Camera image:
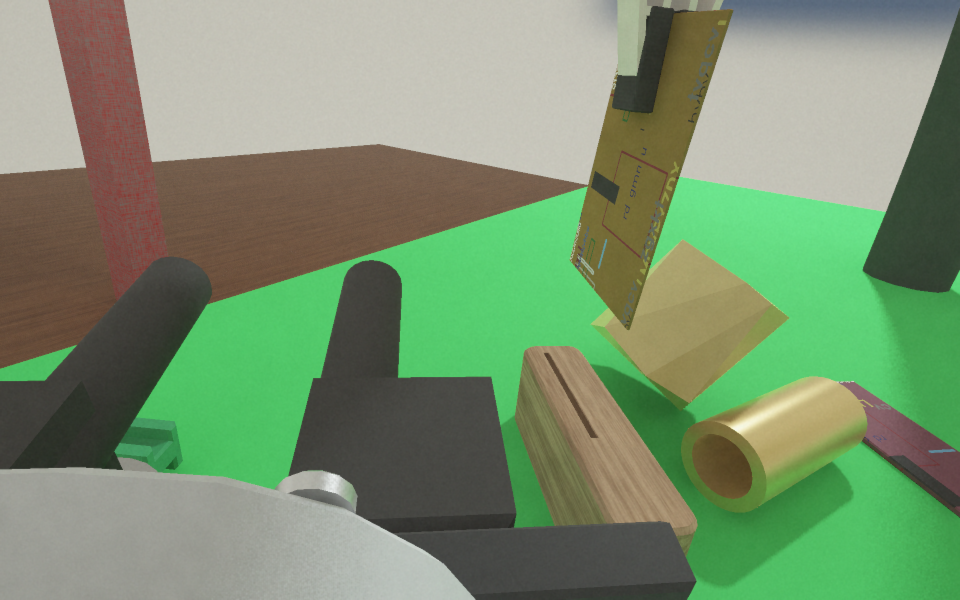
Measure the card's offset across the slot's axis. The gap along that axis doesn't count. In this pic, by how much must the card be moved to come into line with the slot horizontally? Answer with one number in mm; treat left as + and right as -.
+3.1 mm
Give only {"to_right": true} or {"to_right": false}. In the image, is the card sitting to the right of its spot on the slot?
{"to_right": true}
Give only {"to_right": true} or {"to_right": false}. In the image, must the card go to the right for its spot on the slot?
{"to_right": false}
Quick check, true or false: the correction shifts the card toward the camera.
True
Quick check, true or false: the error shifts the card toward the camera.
False
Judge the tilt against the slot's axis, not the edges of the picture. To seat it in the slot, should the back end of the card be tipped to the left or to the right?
left
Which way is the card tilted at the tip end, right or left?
Left
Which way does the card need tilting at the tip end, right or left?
Right
